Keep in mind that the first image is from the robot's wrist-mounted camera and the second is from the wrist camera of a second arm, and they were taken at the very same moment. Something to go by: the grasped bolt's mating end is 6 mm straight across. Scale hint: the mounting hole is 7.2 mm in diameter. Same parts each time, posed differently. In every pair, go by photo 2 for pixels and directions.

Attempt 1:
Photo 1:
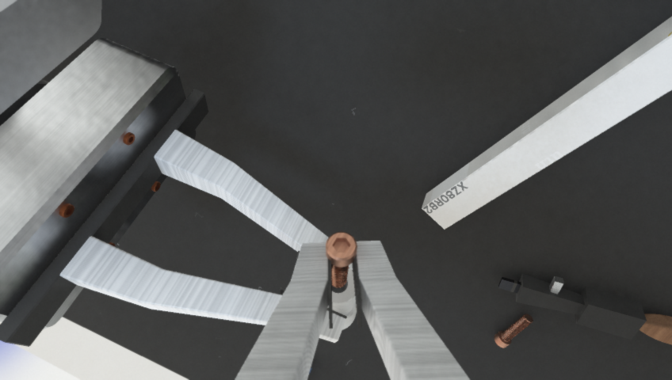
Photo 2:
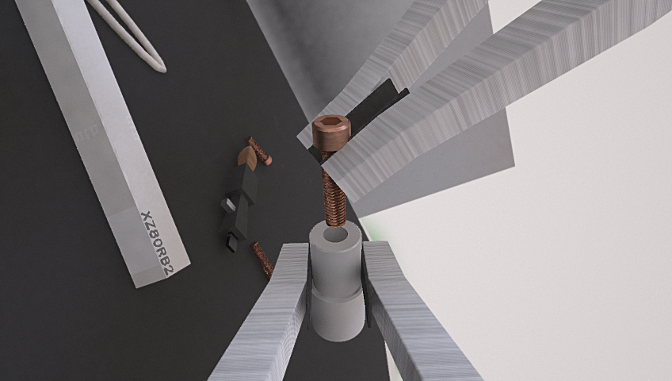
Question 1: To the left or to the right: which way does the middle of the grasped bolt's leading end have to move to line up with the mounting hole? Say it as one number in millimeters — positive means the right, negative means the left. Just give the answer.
0

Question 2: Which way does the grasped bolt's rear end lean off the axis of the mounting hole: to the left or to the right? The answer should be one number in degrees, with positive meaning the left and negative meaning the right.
+1

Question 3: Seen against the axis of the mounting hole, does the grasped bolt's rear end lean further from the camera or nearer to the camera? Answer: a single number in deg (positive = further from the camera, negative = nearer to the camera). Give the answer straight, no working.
0
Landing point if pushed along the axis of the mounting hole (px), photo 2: (336, 233)

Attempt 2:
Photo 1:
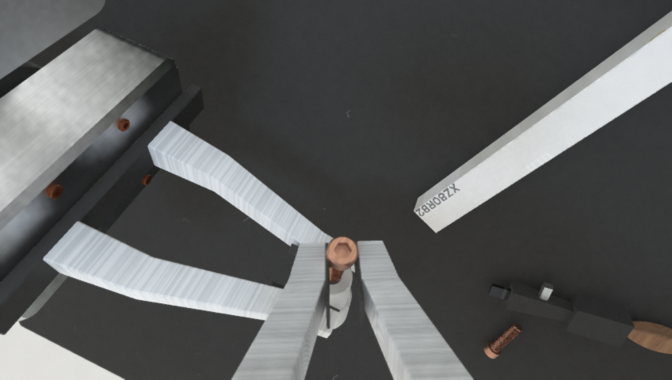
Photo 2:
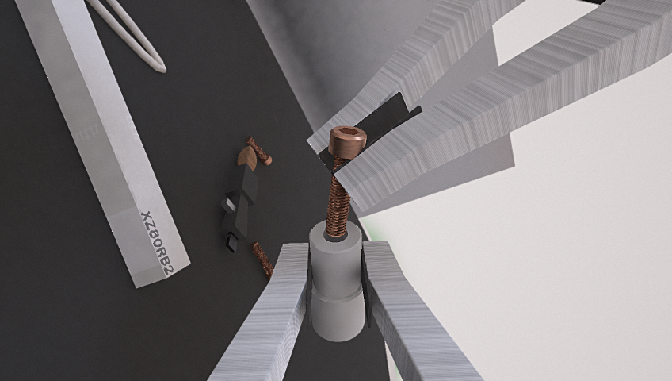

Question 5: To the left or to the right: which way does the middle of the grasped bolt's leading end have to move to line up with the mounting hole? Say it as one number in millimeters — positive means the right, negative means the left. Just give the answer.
0

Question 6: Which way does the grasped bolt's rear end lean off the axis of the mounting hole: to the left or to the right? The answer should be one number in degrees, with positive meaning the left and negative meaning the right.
-8

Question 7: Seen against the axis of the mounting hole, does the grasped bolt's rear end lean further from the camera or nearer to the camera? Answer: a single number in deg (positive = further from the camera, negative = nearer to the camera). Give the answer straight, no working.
+6
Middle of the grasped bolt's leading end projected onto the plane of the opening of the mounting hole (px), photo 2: (335, 233)

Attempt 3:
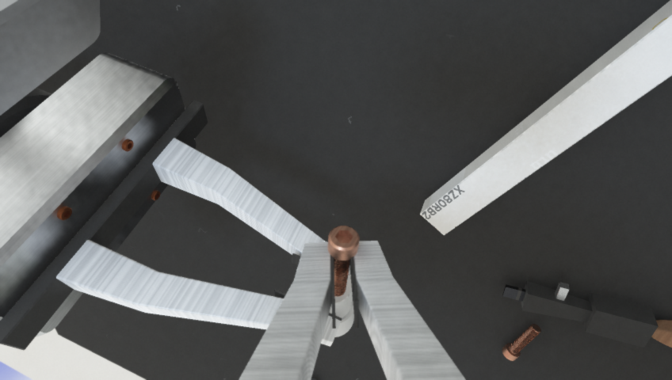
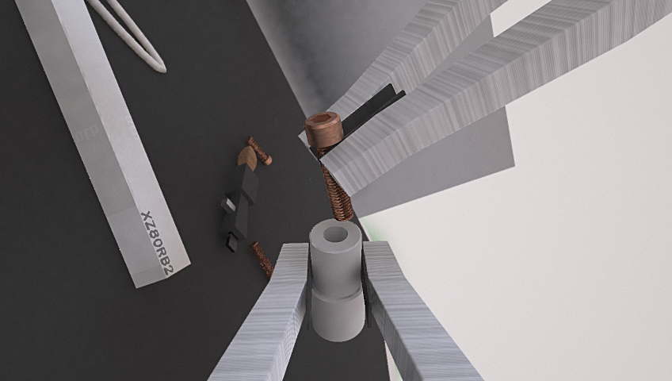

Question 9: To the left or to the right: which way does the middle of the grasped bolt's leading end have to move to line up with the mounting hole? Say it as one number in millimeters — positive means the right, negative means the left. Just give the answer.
-3

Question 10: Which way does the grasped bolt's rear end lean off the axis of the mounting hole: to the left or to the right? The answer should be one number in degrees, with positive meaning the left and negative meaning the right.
+10

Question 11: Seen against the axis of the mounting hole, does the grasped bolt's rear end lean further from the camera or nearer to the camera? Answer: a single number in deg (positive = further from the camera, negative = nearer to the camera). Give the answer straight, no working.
+1
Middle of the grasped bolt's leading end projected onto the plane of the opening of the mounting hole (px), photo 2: (344, 226)

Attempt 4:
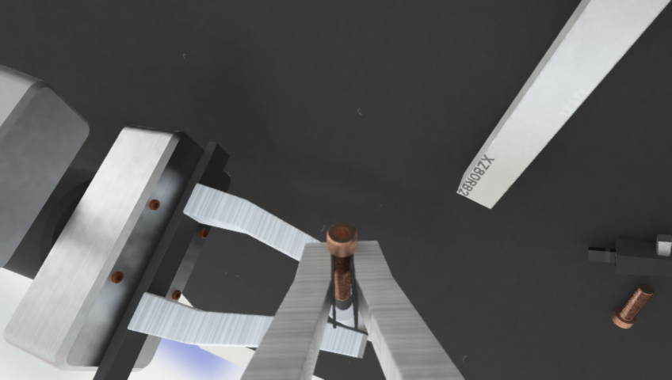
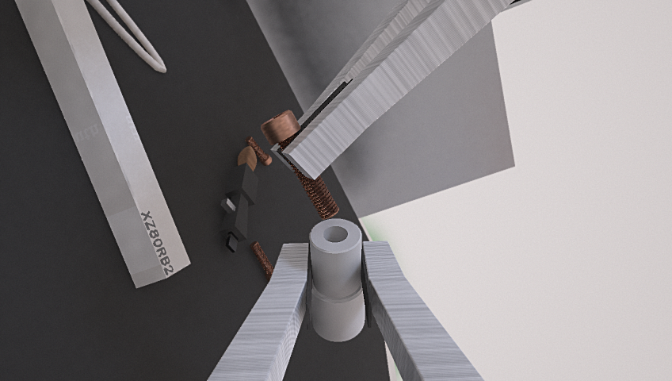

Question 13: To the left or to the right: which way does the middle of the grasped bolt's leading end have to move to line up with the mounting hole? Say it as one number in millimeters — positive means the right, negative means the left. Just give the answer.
+1

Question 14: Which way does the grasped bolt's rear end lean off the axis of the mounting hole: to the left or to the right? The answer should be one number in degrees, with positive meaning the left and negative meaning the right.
+26

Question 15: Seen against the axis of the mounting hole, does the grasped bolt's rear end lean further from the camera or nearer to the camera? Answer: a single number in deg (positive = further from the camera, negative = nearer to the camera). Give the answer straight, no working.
+15
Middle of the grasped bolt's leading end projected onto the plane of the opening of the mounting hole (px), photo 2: (330, 230)

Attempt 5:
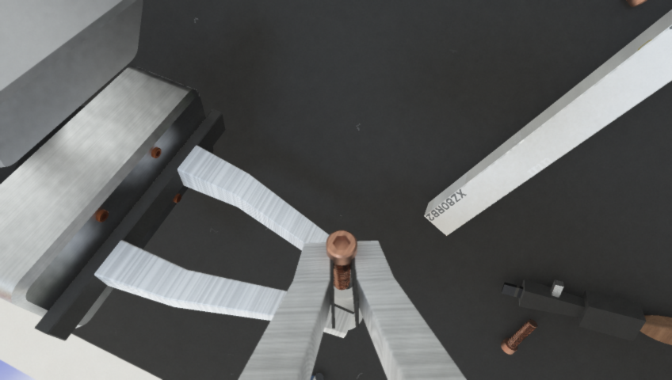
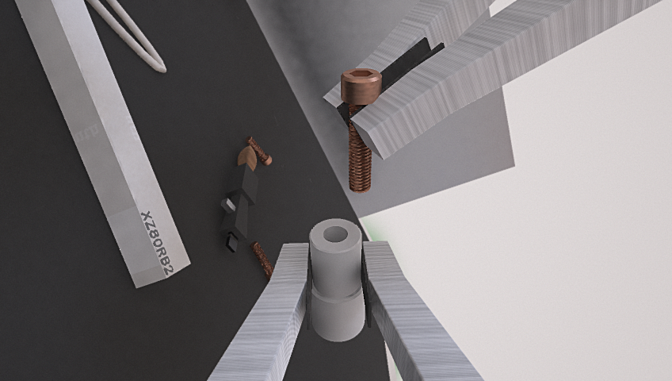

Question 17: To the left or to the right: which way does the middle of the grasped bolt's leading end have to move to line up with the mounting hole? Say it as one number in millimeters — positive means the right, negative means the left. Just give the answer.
-7

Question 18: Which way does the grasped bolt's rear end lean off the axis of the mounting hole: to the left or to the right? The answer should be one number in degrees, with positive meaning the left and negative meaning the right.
0

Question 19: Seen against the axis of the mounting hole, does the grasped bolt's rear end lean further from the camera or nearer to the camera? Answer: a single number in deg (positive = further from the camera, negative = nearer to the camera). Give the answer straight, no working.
0
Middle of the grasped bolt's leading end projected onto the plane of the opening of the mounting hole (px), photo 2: (359, 231)
